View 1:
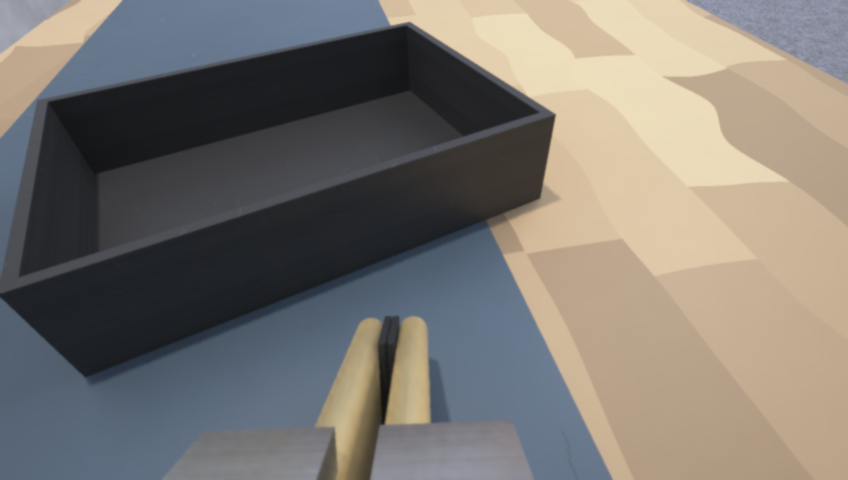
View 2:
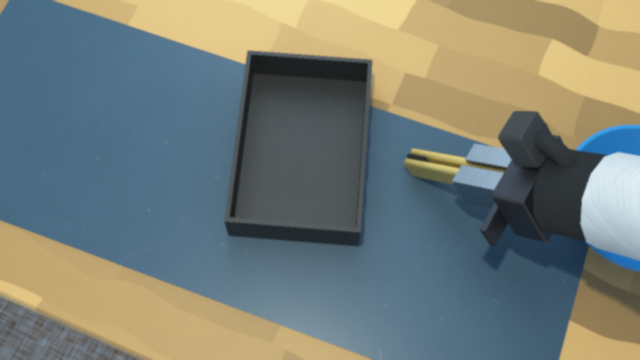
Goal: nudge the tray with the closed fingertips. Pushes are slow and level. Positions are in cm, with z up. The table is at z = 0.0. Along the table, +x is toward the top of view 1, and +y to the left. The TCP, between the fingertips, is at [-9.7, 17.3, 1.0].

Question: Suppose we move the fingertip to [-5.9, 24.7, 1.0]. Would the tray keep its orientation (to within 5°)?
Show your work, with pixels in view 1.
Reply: The push goes from [393, 353] to [185, 260].
In view 1, it goes mostly left.
The center of mass is at [296, 163]. Projected to the push's height, it's at [297, 169].
The push's line passes below the center of mass.
Pushing left, below the center of mass, turns it clockwise.
Answer: No
